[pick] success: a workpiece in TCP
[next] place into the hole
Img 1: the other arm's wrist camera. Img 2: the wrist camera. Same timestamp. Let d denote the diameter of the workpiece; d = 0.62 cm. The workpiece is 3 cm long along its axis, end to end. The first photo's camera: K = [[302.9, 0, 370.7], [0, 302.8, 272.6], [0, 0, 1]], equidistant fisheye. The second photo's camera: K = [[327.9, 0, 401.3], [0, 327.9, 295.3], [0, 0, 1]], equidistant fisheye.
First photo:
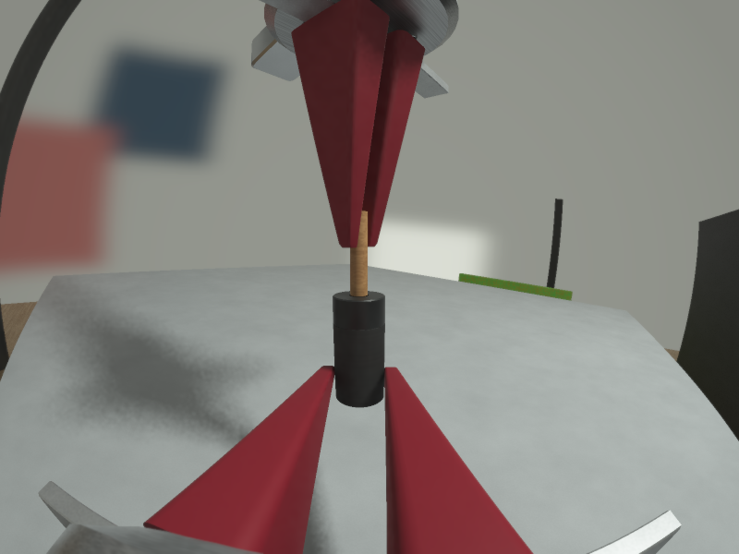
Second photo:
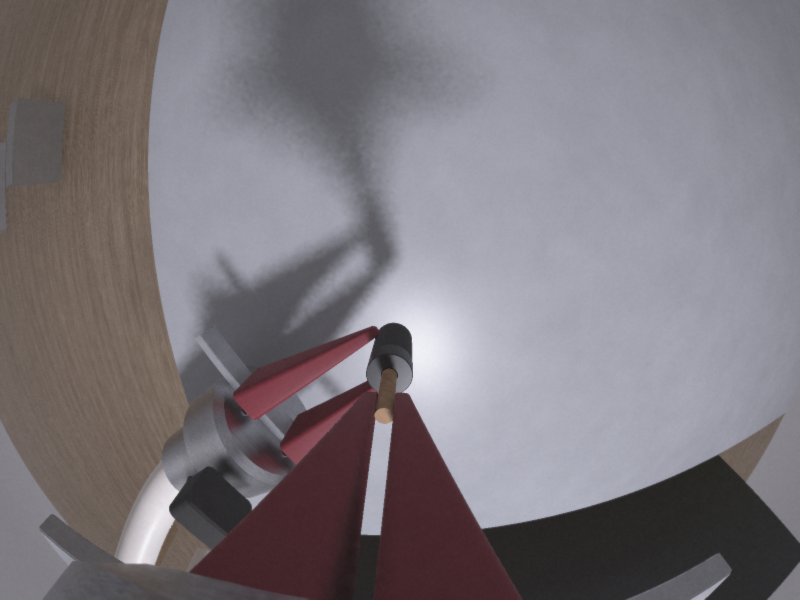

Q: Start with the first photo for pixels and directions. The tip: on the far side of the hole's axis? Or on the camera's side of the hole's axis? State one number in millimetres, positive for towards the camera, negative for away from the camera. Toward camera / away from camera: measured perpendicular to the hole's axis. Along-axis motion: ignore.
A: 0.0
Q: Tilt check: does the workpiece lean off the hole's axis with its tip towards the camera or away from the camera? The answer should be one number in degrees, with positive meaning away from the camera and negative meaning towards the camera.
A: 0
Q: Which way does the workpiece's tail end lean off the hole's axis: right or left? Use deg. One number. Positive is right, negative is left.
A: 0
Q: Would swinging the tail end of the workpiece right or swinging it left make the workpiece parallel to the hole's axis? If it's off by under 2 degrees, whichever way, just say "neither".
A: neither
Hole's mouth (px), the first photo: (358, 295)
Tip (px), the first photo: (358, 294)
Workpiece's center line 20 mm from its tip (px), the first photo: (358, 239)
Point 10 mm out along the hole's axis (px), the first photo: (358, 267)
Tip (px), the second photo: (389, 375)
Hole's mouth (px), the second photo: (389, 375)
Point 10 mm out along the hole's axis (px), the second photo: (387, 387)
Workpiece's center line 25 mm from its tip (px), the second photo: (385, 408)
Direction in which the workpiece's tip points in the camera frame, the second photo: [0.02, -0.22, 0.98]
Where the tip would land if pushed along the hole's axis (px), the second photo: (389, 375)
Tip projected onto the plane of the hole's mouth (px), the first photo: (358, 295)
